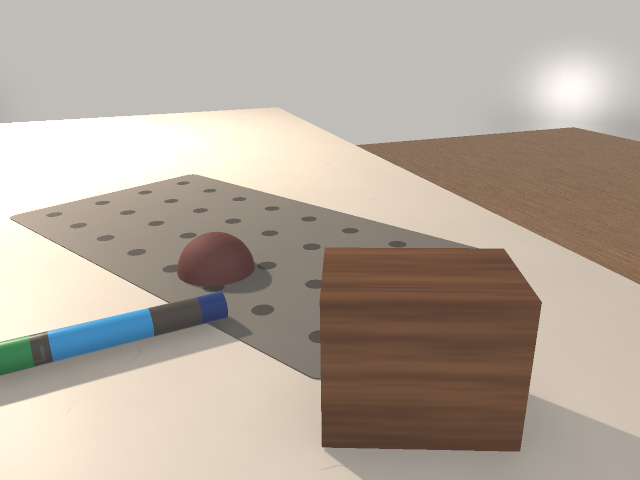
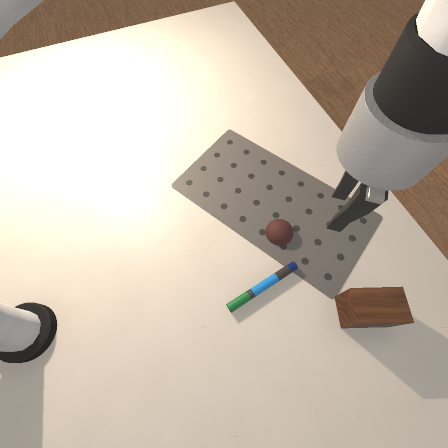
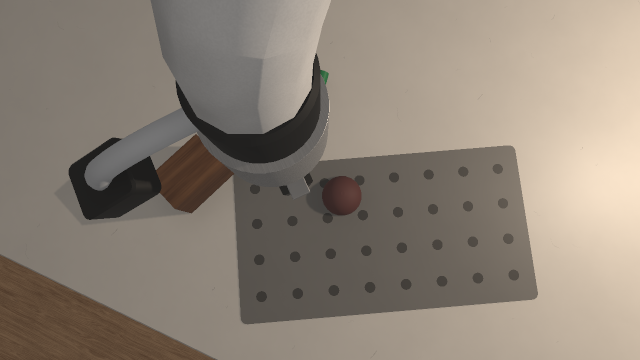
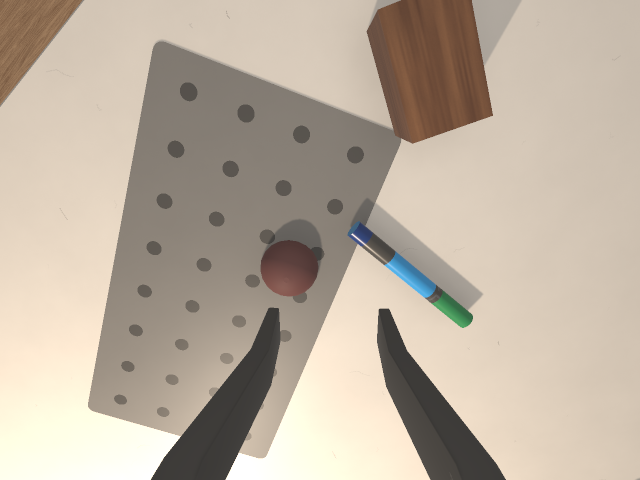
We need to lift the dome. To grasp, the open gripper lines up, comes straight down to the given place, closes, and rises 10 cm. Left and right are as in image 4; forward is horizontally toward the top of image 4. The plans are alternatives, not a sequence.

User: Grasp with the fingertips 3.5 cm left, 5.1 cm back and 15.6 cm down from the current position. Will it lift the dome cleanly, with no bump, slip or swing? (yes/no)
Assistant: no

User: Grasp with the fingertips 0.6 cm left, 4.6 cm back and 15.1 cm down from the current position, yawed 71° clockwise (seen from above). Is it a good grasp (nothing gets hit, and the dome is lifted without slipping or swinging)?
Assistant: No.

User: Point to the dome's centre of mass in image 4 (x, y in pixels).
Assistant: (288, 271)

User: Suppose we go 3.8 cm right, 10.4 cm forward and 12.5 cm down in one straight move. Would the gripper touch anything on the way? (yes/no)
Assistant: yes

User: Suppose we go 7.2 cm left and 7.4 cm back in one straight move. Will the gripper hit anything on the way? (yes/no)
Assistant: no

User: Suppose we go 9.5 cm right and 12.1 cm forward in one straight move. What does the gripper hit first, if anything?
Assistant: Nothing
